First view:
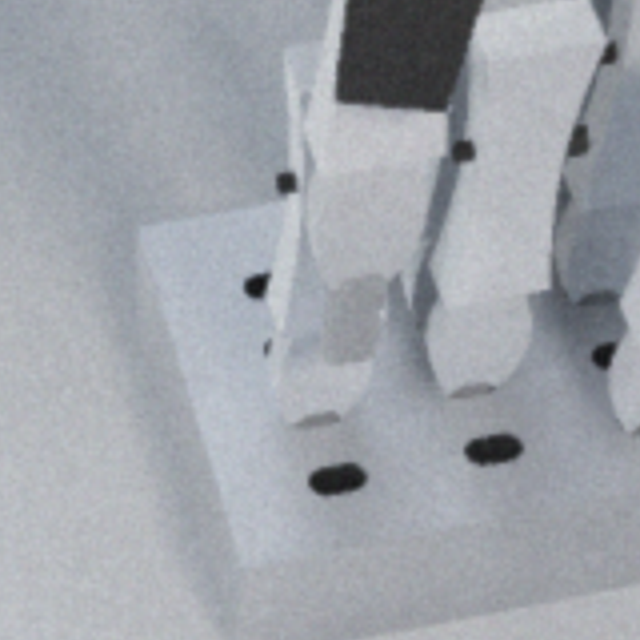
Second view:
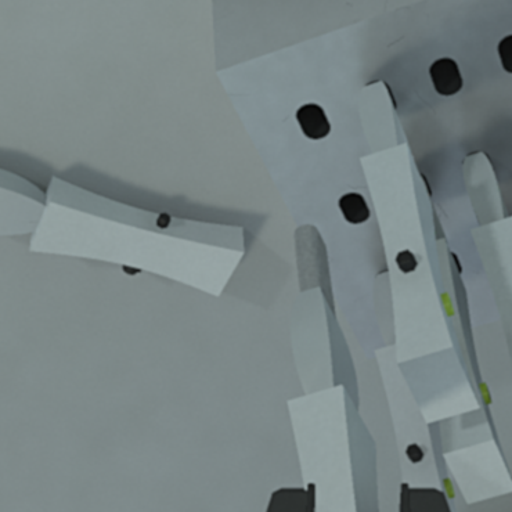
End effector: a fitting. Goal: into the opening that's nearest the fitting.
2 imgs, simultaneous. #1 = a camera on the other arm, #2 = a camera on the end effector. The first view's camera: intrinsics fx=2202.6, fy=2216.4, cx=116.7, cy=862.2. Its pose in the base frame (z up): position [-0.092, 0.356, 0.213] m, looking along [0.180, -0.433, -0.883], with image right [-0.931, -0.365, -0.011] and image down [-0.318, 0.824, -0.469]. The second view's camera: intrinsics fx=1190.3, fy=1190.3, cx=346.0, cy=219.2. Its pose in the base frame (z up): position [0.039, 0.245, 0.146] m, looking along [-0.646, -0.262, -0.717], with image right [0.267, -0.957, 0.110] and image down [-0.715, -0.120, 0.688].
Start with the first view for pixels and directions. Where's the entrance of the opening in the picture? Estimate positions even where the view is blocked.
(337, 479)

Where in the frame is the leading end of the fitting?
(348, 352)

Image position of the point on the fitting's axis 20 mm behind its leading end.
(366, 204)

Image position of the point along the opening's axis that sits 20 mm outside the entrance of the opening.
(352, 356)

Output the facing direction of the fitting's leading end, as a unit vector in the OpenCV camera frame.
[0.01, 0.47, 0.88]

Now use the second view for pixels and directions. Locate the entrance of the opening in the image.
(313, 121)

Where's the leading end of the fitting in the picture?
(309, 239)

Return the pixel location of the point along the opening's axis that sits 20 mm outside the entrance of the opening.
(327, 222)

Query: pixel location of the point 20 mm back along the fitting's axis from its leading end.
(325, 366)

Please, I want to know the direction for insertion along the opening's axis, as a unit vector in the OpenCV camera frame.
[-0.11, -0.69, 0.72]

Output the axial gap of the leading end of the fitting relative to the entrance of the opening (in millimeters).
23.4 mm

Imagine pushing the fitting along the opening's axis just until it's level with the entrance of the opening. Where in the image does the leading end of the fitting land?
(294, 119)

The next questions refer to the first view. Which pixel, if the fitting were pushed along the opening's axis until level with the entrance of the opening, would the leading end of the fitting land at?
(331, 497)

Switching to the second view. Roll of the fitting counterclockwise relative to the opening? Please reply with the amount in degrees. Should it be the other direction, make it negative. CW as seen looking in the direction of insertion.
0

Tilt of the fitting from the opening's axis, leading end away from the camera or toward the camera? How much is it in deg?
0°

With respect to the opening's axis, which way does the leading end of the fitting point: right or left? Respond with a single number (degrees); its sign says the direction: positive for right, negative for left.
0

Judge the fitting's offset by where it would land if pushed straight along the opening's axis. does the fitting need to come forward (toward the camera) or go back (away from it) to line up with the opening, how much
back, 0.8 mm

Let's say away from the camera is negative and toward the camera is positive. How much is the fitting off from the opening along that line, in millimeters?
+0.8 mm

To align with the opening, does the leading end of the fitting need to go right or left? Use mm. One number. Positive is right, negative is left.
2.5

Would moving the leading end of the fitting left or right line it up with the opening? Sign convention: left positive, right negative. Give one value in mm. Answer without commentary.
-2.5

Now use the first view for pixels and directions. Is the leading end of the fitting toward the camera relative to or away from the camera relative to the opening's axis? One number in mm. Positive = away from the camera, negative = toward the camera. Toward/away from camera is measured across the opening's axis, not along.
-2.6
